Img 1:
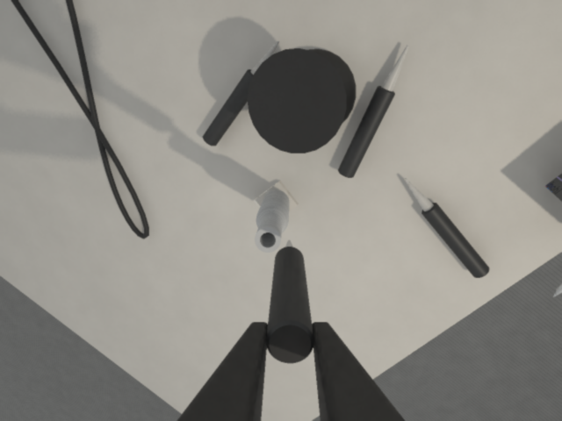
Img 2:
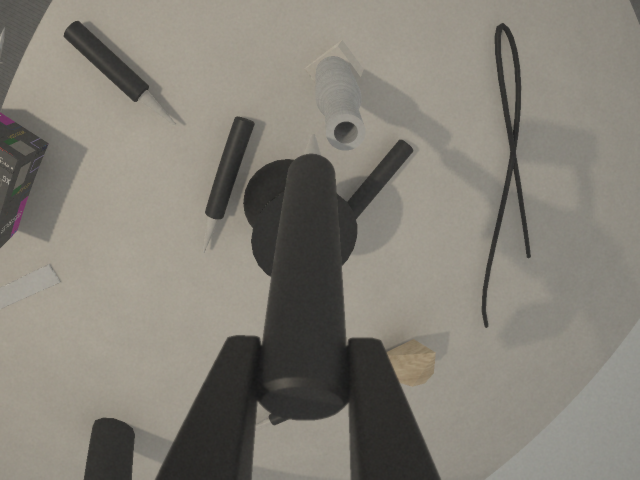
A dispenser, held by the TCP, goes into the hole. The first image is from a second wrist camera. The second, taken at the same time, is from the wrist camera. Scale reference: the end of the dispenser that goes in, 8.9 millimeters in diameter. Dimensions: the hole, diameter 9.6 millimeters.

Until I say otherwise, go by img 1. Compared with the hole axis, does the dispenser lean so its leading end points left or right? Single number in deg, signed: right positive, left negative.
-1
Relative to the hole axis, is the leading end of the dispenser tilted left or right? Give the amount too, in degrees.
Left, 1°
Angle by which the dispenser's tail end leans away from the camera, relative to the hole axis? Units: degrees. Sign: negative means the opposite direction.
0
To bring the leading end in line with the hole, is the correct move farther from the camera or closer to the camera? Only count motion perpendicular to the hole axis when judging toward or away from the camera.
Farther
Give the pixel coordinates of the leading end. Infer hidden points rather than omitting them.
(289, 241)
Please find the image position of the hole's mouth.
(267, 240)
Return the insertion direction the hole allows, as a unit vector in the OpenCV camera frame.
[0.03, -0.21, 0.98]
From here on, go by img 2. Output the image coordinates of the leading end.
(313, 136)
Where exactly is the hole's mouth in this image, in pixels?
(345, 132)
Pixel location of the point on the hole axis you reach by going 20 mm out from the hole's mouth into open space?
(350, 153)
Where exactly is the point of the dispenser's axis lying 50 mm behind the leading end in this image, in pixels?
(310, 206)
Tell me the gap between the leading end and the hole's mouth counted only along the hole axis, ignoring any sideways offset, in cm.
0.35 cm
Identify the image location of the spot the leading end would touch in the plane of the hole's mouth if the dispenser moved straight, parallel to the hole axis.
(313, 132)
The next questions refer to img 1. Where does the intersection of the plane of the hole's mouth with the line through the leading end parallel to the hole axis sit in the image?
(289, 239)
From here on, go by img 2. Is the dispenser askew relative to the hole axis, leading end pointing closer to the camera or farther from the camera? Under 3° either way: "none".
none
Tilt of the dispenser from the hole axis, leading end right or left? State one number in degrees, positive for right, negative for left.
1
